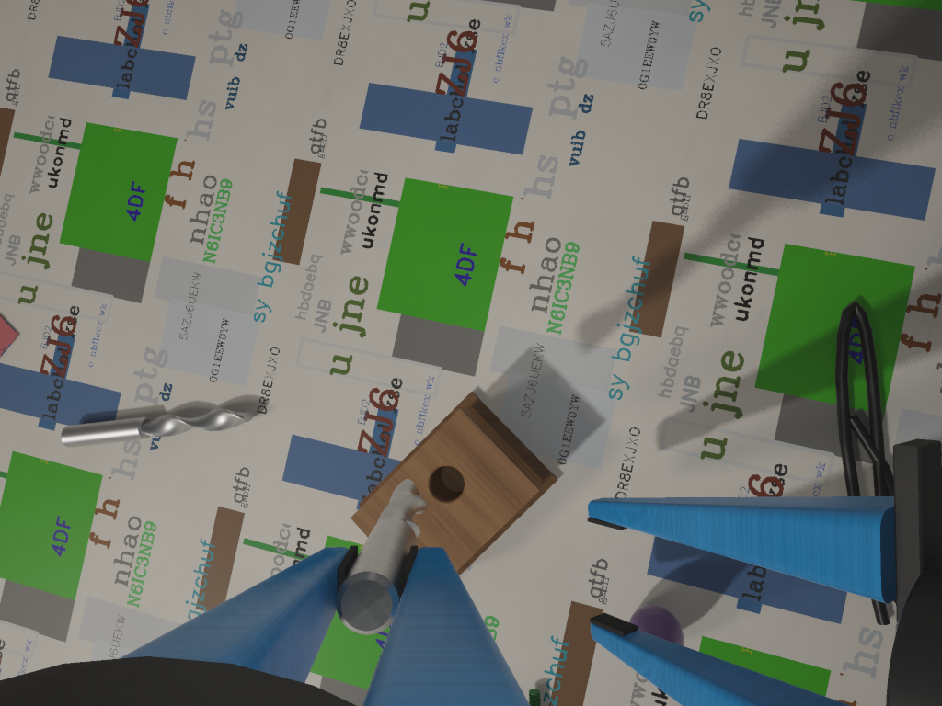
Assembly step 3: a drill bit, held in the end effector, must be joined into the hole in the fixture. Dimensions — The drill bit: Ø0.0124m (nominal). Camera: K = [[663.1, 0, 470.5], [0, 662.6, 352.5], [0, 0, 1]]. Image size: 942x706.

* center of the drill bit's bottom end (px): (411, 496)
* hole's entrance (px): (446, 483)
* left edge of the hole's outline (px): (429, 483)
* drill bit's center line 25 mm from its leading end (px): (404, 514)
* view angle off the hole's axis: 14 degrees
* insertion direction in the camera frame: [0.15, 0.04, 0.99]
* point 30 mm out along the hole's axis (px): (430, 496)
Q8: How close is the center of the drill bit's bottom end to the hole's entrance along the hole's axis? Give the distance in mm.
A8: Can't tell exactly when looking along the axis: probably 24 to 52 mm. A side view would help.
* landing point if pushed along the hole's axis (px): (435, 479)
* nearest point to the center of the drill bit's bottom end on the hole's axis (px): (425, 501)
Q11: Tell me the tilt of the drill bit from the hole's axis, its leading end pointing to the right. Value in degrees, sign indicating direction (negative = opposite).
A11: -9
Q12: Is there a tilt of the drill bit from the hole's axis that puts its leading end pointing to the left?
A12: yes
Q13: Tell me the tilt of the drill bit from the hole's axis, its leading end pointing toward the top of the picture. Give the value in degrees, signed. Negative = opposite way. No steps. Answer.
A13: 3
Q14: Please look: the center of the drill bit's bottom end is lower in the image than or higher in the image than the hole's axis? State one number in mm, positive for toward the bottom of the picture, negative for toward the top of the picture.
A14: -1.5
